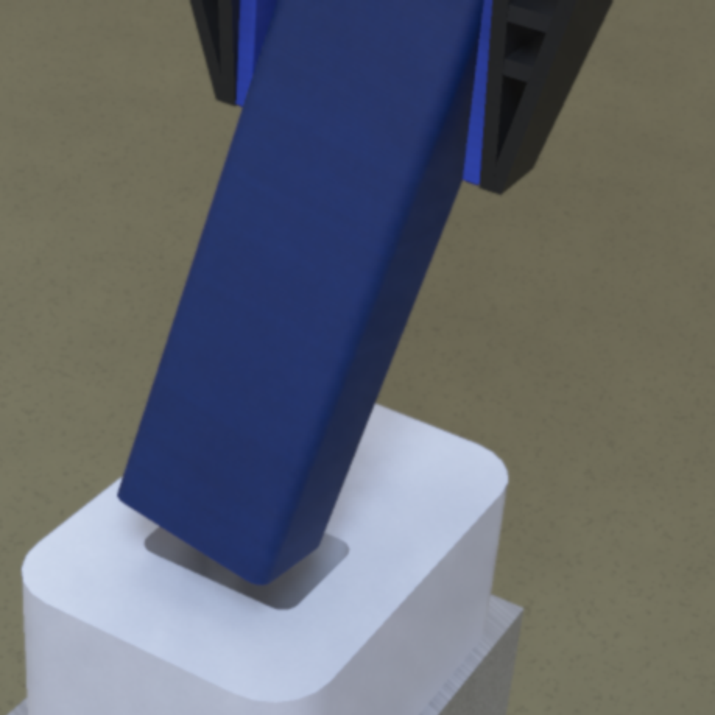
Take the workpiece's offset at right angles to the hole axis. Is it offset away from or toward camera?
Toward

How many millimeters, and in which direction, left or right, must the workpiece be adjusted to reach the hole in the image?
4.0 mm, right

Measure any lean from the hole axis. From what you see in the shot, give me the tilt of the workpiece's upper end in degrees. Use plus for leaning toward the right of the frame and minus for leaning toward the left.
15°

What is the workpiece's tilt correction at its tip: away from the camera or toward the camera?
The tip needs 5° away from the camera.

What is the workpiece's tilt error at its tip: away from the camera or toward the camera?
The tip is off by 5° toward the camera.

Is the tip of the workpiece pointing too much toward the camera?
Yes
